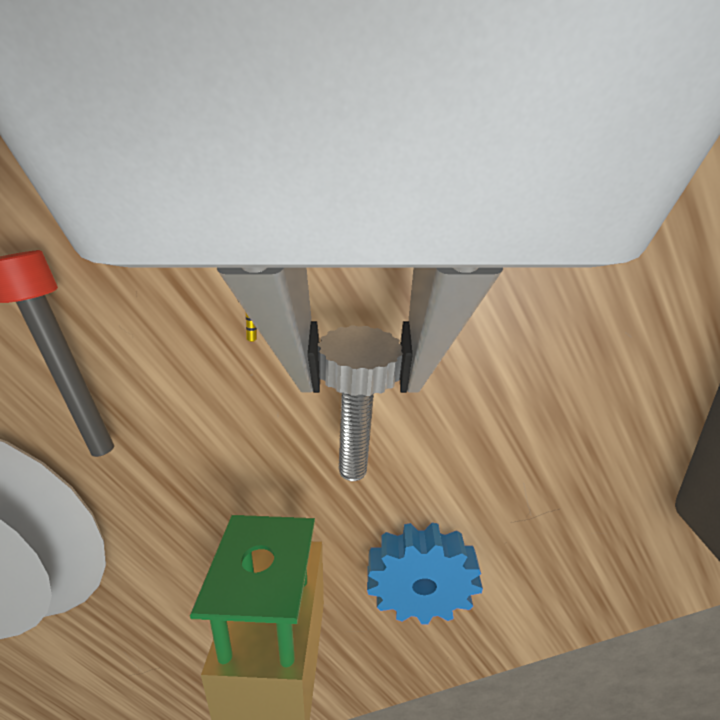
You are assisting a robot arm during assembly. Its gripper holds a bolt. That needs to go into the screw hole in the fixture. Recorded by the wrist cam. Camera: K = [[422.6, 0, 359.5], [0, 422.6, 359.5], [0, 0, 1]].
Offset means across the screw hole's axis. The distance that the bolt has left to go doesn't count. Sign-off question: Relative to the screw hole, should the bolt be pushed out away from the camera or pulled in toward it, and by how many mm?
In toward the camera, 8.8 mm

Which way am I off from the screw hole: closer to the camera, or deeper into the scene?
Deeper into the scene.

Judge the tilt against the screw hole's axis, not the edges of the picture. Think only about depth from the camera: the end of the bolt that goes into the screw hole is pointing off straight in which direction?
Away from the camera

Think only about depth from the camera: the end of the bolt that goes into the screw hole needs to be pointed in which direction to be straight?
Toward the camera

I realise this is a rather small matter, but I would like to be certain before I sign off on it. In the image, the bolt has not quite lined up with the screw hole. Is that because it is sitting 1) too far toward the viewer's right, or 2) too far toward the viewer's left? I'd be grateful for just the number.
1
